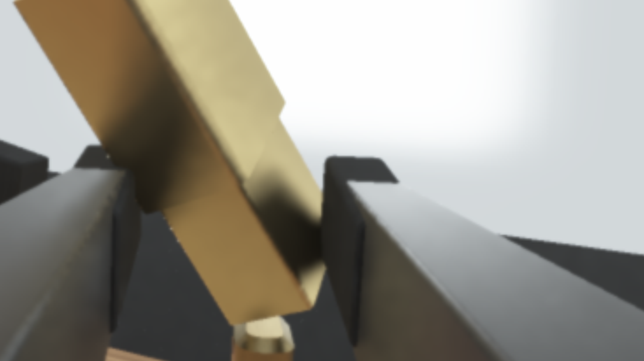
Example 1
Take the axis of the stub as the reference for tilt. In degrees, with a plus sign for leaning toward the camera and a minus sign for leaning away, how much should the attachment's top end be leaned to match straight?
-18°
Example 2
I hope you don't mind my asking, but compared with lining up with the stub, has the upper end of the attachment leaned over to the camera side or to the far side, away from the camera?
Camera side
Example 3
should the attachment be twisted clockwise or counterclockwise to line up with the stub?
counterclockwise
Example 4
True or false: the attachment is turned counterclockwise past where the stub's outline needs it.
False
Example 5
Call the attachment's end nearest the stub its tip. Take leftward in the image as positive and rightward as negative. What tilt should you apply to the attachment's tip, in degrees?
30°
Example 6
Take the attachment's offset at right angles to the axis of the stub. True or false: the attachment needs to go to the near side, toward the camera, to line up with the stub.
True
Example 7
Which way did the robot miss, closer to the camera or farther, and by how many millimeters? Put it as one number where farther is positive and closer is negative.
+4.4 mm
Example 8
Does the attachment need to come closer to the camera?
Yes.
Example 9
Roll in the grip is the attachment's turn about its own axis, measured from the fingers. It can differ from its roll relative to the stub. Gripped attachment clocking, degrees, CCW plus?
-20°
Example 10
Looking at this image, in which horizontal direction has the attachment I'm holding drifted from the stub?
To the right.
